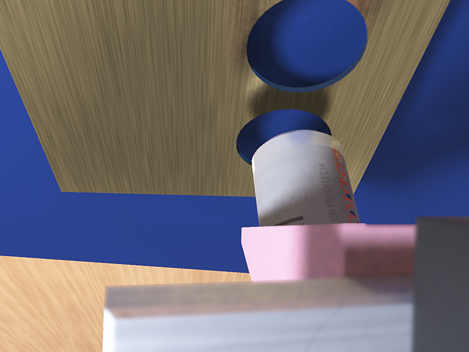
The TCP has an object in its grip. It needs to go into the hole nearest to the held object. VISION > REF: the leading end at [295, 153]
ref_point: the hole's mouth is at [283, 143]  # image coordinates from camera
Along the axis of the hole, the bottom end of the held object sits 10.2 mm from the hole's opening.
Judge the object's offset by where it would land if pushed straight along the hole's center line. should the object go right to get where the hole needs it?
no
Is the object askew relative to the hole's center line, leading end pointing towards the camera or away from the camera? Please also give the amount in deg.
6° towards
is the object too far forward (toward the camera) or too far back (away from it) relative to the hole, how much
too far forward, 6 mm
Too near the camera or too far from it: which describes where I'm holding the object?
Too near the camera.
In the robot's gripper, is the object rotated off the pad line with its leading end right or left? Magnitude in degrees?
2° right
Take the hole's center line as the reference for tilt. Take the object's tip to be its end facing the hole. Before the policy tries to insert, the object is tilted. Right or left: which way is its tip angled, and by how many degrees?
Left, 3 degrees
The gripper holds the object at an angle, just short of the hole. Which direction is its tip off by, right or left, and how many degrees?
Left, 3 degrees
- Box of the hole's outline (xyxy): [236, 109, 331, 171]
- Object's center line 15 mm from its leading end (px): [302, 193]
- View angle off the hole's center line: 50°
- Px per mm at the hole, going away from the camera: 1.8
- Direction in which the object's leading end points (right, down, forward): [-0.08, -0.85, 0.52]
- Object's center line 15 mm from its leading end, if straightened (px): [300, 191]
